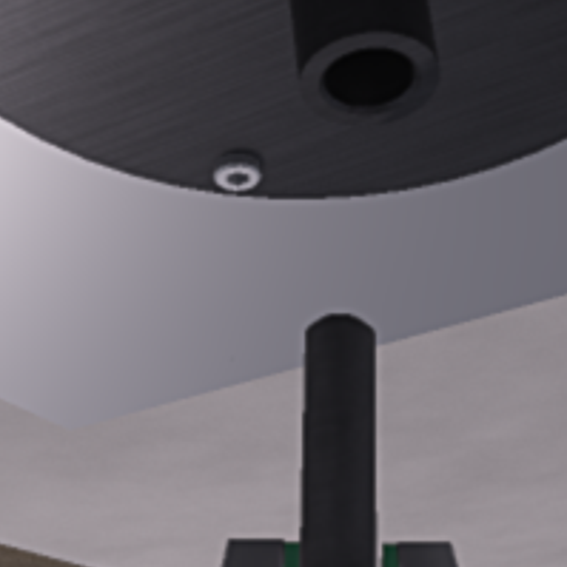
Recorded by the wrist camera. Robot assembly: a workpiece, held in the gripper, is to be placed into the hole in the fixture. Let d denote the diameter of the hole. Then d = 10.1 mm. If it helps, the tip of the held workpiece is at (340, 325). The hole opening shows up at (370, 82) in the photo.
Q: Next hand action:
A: Tilt the workpiece's rear end 6 deg right and 5 deg away from the camera, pivoting on its tip. Shift the workpiece 7 mm right and 27 mm toward the camera. Then guide it straight in.

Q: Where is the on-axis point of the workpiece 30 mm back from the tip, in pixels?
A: (338, 546)

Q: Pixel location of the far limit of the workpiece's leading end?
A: (342, 337)

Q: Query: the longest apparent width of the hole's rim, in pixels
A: 92 px

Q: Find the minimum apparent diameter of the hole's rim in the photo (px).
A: 60 px

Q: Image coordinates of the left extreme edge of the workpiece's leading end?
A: (316, 326)

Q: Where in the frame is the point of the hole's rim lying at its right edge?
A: (415, 77)

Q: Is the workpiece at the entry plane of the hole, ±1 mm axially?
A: no

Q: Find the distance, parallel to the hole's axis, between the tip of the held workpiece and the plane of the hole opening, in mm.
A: 15 mm

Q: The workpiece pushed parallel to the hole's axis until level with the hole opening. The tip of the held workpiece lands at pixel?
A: (327, 221)

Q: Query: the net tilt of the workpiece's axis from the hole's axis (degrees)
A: 8 deg
